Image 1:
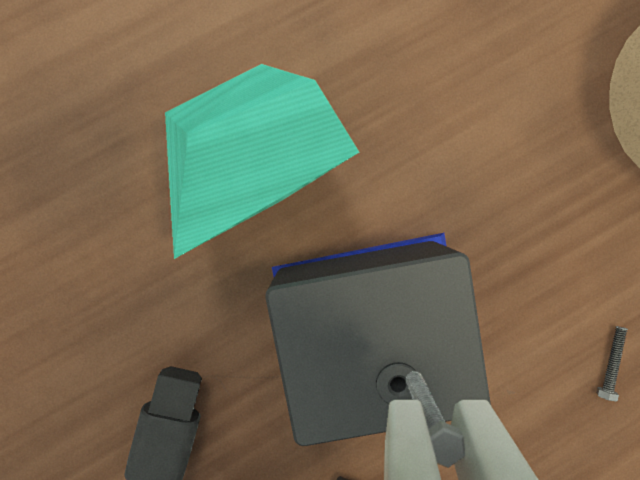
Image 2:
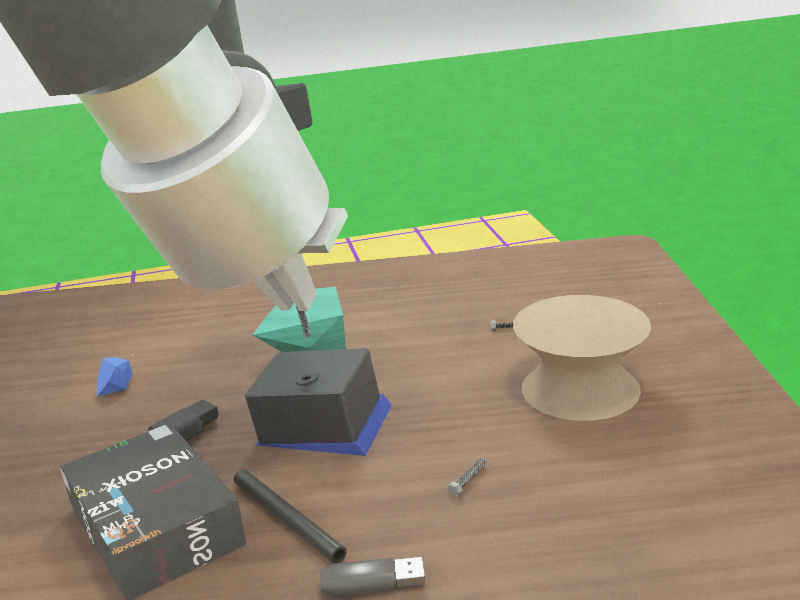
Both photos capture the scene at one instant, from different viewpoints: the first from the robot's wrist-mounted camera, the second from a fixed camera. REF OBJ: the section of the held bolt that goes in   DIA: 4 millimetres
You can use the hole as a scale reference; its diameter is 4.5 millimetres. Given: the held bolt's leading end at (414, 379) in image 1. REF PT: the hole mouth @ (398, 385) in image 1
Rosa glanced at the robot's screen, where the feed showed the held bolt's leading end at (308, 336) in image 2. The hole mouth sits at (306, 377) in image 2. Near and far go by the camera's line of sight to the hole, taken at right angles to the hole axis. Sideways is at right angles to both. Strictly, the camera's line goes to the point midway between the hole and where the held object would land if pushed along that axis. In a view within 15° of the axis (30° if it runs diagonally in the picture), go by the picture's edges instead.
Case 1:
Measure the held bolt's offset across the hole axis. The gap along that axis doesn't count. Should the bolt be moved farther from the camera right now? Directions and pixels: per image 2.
No

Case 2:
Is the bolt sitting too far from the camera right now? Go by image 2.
Yes

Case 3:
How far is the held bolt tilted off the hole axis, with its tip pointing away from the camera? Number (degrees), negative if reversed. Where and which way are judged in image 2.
-1

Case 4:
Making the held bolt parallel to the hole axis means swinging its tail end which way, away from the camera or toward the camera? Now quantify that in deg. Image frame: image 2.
Toward, 1°

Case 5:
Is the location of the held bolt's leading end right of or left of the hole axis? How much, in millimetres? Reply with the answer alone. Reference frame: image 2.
Right, 6.2 mm

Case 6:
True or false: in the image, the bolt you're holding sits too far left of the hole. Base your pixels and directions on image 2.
False
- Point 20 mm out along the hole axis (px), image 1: (414, 424)
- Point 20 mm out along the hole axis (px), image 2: (297, 343)
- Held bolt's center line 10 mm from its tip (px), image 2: (303, 319)
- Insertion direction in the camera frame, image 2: [0.19, 0.90, 0.39]
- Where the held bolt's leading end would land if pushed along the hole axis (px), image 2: (316, 367)
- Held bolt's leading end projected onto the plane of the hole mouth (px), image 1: (399, 349)
